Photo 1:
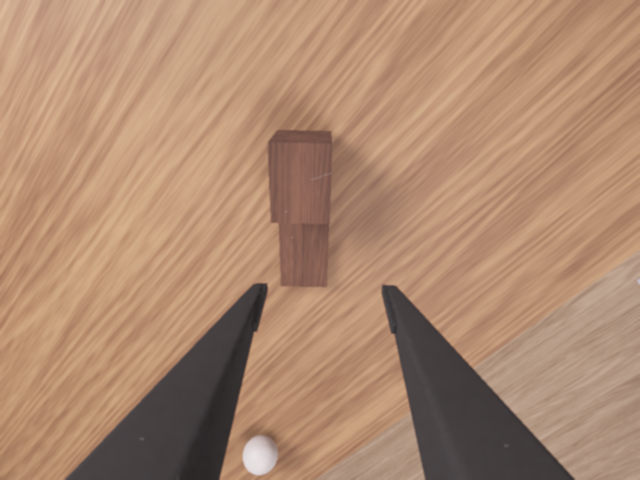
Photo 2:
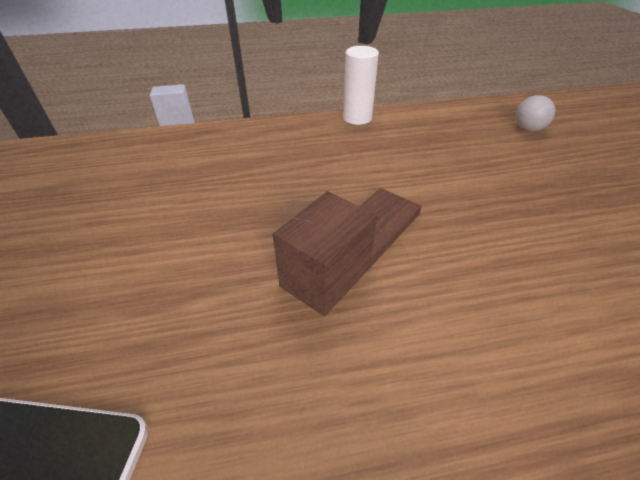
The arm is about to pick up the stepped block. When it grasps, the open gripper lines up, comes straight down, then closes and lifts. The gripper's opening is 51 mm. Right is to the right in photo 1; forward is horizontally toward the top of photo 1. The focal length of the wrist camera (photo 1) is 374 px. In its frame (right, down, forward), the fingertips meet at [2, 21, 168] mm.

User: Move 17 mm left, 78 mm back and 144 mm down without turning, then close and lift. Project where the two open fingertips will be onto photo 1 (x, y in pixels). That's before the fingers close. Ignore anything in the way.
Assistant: [277, 275] and [334, 275]

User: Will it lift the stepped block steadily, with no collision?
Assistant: No.
